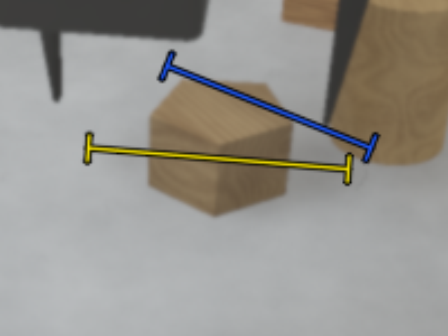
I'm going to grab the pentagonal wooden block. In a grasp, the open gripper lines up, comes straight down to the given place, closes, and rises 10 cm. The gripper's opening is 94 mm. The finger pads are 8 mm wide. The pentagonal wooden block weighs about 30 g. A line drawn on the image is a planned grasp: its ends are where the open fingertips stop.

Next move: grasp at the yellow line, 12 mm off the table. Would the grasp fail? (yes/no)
no
